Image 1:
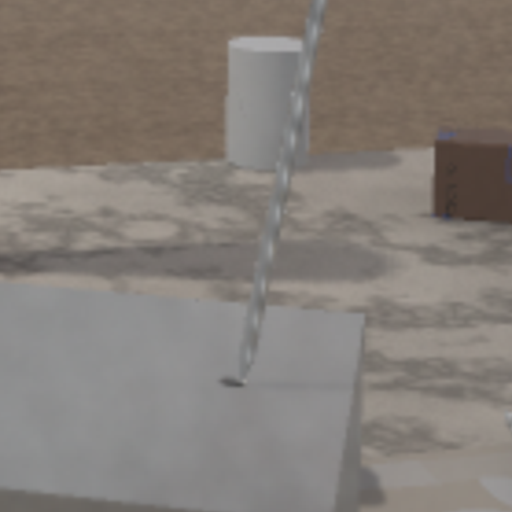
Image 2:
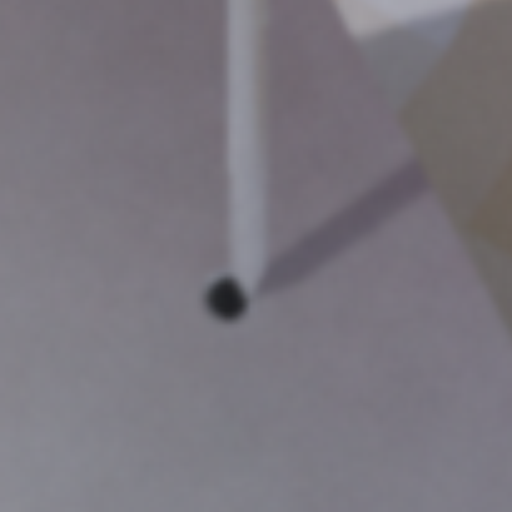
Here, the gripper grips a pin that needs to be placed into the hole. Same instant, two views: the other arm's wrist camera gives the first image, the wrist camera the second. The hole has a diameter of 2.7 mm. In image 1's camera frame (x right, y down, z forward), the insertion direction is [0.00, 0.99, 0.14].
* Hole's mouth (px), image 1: (233,381)
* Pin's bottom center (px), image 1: (241,382)
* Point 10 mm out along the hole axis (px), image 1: (235,303)
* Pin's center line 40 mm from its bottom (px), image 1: (305,67)
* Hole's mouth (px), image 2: (228,295)
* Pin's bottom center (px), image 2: (247,297)
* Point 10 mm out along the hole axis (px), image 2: (231,239)
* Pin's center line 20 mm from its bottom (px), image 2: (247,59)
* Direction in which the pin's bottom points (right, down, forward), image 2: [0.00, 0.60, 0.80]
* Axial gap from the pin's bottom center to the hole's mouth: 0 mm
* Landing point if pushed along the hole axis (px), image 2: (247,298)
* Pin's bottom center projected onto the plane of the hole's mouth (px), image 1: (241,384)

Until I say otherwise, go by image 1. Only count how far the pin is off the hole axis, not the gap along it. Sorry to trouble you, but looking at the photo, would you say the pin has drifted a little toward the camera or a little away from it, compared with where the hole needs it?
toward

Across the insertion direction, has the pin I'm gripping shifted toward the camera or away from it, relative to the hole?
It has shifted toward the camera.

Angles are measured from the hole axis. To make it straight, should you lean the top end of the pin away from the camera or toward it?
toward

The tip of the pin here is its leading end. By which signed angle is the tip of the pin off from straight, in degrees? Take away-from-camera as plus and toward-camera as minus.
-19.5°

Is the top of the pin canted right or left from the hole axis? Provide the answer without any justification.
Right

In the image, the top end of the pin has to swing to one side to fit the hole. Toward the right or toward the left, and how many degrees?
Toward the left, 10.0°

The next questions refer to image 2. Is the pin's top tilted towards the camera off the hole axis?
No
